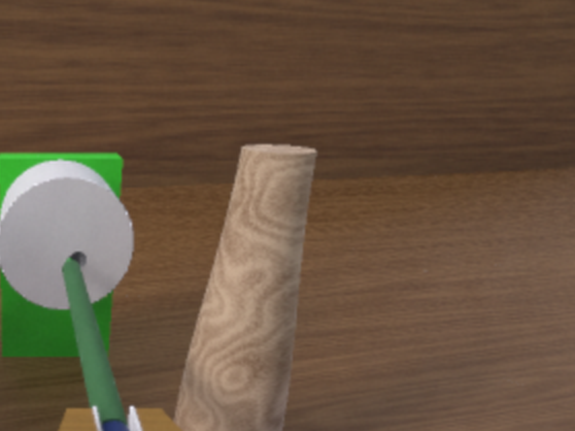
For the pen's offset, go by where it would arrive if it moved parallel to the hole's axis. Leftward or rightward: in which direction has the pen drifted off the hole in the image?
Leftward
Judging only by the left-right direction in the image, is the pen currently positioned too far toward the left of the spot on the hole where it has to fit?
Yes
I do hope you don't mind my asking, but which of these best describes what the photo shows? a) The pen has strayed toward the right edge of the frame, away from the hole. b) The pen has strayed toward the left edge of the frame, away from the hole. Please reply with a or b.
b
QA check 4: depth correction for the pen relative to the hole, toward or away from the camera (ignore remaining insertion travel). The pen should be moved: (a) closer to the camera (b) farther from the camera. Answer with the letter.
b
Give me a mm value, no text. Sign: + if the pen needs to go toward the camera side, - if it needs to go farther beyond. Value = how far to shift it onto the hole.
-3.1
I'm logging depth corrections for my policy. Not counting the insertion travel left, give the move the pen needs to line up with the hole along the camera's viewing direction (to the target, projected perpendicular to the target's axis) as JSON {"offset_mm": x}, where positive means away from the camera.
{"offset_mm": 3.1}
